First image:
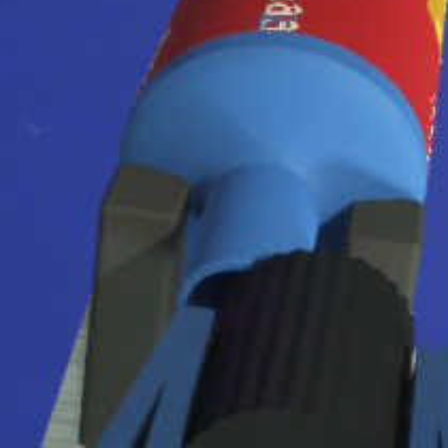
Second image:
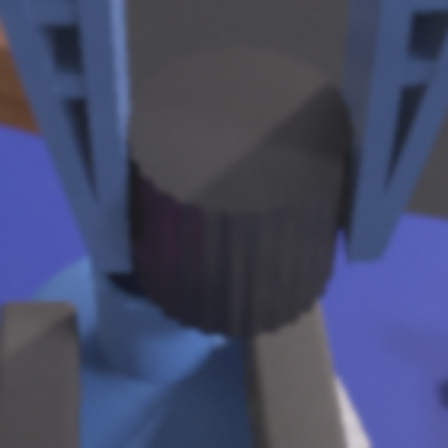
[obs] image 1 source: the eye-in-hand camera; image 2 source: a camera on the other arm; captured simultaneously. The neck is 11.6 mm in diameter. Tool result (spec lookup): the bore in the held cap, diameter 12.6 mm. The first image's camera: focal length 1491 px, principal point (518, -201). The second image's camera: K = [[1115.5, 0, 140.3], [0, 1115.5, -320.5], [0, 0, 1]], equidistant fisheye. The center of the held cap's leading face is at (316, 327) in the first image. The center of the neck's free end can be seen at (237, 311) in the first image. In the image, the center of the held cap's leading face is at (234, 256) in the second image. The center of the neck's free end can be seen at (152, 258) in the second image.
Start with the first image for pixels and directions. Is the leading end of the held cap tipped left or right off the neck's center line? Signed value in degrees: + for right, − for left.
0
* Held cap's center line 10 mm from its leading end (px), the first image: (301, 409)
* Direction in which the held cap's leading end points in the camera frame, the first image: [0.01, -0.38, 0.93]
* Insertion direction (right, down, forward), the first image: [0.01, -0.38, 0.93]
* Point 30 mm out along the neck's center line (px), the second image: (140, 30)
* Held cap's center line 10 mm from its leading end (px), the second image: (237, 192)
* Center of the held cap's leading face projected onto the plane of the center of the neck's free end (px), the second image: (234, 257)
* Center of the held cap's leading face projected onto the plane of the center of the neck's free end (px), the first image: (316, 326)
